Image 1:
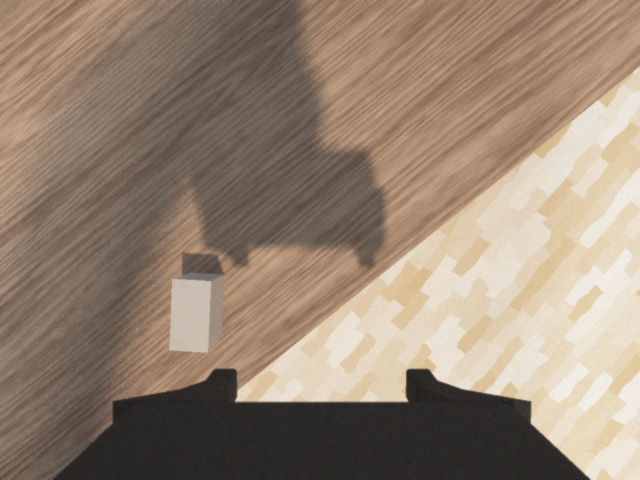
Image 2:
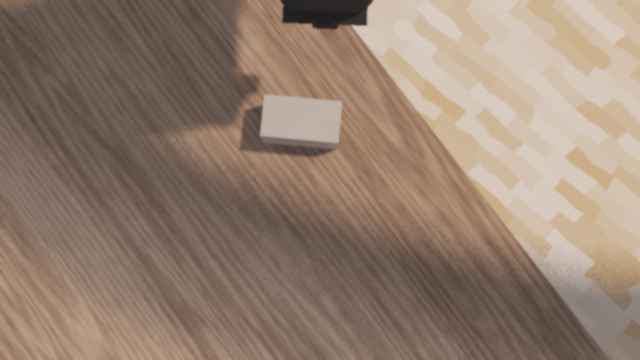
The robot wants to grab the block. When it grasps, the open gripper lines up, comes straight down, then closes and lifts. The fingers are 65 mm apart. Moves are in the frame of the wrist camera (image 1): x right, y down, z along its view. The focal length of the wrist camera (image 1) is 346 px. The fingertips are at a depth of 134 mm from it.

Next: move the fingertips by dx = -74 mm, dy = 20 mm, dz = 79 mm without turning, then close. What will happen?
The fingers miss it, and close on air.

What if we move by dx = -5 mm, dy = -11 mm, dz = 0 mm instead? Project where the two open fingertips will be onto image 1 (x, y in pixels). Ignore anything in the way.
[224, 355] and [392, 355]

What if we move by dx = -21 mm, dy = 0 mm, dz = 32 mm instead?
[210, 355] and [346, 355]

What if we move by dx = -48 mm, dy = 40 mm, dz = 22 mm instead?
[141, 451] and [286, 452]

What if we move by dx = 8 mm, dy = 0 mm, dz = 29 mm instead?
[270, 358] and [408, 358]

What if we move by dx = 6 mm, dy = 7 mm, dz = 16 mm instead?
[261, 385] and [411, 385]

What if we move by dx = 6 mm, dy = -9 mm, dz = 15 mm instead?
[258, 348] and [410, 348]

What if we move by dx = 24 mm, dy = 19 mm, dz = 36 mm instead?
[302, 391] and [435, 391]

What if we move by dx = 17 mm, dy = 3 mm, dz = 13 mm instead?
[283, 376] and [436, 376]
